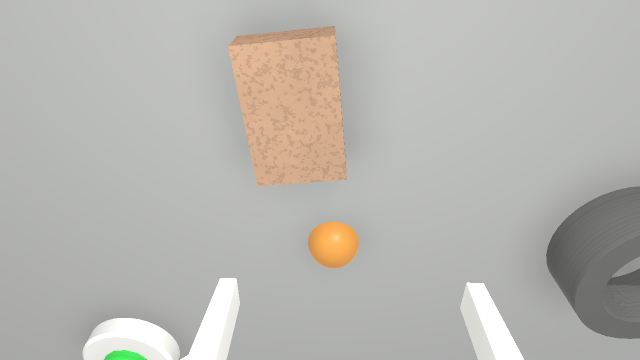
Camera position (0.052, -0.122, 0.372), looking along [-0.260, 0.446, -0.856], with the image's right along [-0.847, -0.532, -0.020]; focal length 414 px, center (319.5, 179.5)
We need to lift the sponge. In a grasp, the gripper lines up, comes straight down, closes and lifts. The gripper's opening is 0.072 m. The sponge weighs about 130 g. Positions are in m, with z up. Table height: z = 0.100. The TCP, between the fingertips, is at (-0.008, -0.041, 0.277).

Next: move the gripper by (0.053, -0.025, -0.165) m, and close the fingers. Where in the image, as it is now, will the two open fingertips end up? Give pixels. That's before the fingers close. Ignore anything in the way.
(229, 27) and (348, 28)

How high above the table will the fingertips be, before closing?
0.012 m

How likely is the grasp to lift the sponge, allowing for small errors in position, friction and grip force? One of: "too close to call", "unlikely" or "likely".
unlikely

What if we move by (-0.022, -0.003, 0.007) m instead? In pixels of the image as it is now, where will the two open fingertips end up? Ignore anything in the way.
(301, 330) and (530, 335)

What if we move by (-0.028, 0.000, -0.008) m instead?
(313, 305) and (516, 309)
